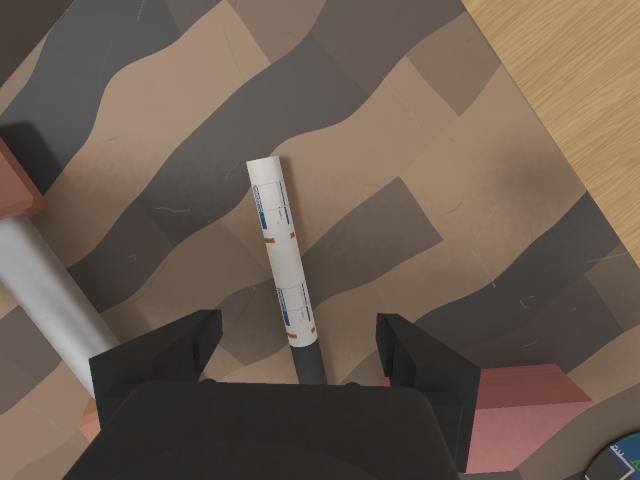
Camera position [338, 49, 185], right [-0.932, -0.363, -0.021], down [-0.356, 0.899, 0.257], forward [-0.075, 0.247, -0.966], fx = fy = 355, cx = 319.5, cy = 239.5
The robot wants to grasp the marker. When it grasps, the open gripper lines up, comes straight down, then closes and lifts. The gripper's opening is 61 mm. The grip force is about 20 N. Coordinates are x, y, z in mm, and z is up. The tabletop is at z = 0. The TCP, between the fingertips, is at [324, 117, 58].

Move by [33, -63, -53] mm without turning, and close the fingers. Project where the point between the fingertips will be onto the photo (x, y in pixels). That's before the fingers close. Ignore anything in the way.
[288, 141]

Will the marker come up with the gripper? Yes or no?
No
